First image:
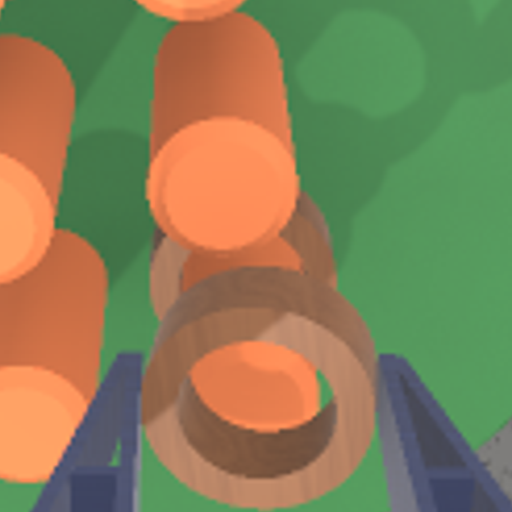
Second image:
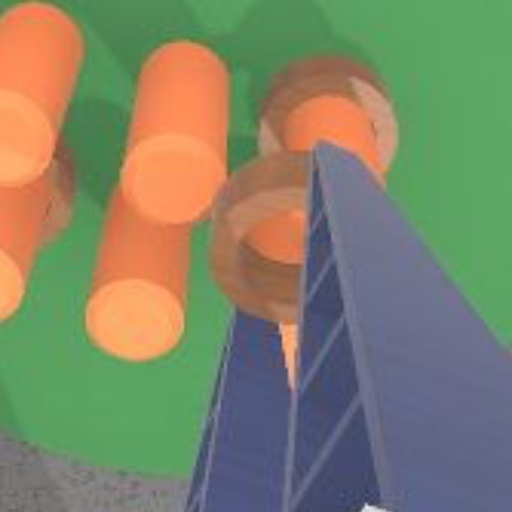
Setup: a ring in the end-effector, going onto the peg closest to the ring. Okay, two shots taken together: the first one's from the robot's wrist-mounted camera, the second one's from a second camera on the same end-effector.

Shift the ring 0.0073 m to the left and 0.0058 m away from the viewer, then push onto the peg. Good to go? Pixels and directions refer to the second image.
No. That move goes the wrong way. Swing the ring's back end 3° to the right and 6° toward the viewer, pivoting on its leading end. Shift the ring 0.0073 m to the right and 0.0058 m away from the viewer. Then slide it straight on.
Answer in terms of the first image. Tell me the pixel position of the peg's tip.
[250, 408]
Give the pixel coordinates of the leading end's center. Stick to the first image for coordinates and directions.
[264, 365]
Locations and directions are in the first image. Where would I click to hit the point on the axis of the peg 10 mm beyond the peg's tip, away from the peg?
[252, 452]
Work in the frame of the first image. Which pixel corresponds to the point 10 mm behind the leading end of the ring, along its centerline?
[257, 409]
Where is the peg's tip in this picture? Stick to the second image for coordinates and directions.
[340, 228]
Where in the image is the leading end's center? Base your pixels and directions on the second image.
[295, 219]
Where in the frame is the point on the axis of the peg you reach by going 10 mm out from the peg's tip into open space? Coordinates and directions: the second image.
[345, 259]
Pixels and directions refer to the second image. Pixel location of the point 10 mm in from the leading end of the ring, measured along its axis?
[294, 257]
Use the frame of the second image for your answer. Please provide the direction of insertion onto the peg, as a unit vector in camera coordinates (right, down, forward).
[0.00, -0.53, 0.85]
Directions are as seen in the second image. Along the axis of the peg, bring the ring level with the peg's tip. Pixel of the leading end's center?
[293, 203]
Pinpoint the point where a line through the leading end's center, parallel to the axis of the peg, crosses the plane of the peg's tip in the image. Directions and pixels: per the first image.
[262, 344]
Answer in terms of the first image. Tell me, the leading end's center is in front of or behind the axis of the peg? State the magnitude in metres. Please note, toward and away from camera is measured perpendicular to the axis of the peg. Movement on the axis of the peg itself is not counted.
in front, 0.0091 m
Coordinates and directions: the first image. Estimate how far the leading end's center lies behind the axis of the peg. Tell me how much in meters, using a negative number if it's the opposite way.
-0.0091
